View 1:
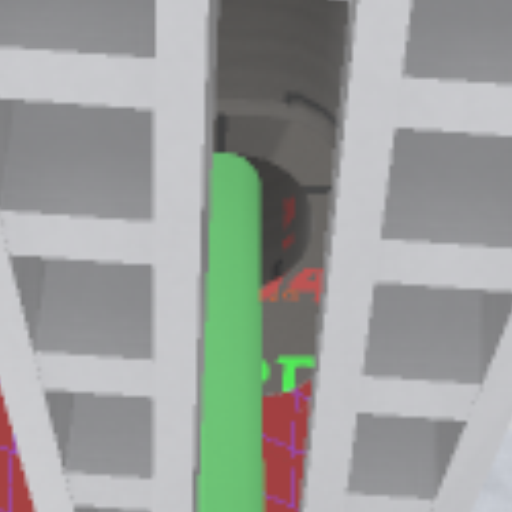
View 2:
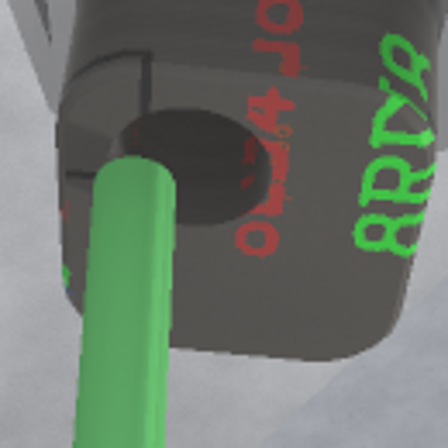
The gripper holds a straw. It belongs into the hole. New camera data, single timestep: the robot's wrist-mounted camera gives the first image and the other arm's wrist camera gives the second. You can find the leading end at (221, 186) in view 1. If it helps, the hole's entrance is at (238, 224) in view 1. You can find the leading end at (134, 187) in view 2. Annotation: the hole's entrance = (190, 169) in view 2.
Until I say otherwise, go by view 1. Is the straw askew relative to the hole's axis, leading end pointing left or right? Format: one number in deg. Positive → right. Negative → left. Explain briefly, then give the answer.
Leading end at (221, 186)
30 mm back along its center line: (223, 445)
If it were straight, that would be at (211, 430)
The difference has a component of 12.3 px right
At about 10.78 px/mm, that's 12.3 / 10.78 = 1.1 mm
Its tail end leans asin(1.1 / 30) = 2° that way, so its leading end points left
Answer: -2

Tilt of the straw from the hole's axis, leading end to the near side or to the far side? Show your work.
Leading end at (221, 186)
30 mm back along its center line: (223, 445)
If it were straight, that would be at (211, 430)
The difference has a component of 15.7 px to the far side
At about 8.54 px/mm, that's 15.7 / 8.54 = 1.8 mm
Its tail end leans asin(1.8 / 30) = 3° that way, so its leading end points to the near side
Answer: near side

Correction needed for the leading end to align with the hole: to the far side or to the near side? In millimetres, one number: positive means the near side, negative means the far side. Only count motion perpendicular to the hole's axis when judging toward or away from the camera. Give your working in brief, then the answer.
View 1: leading end at (221, 186), hole at (238, 224)
View 2: leading end at (134, 187), hole at (190, 169)
Let g be the gap along the axis, d the offset away from view 1's camera, and s the offset to the right in view 1
s ≈ -1.8 mm
In view 1 it looks -3.1 mm out along the axis: 0.64 g + 0.77 d + 0.01 s = -3.1
In view 2 it looks -4.8 mm across the axis (right is positive): 1.0 d - 0.05 s = -4.8
Solving: g = 1.1 mm, d = -4.9 mm
Answer: -4.9
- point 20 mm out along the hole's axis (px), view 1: (232, 380)
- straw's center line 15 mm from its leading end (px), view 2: (127, 313)
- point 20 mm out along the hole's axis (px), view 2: (169, 345)
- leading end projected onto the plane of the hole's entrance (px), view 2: (136, 178)
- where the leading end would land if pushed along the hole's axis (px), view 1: (221, 178)

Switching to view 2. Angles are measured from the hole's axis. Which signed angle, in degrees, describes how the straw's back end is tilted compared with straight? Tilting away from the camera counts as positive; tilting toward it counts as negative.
-2°

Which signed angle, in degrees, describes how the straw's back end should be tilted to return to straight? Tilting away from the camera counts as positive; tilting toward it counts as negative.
+2°
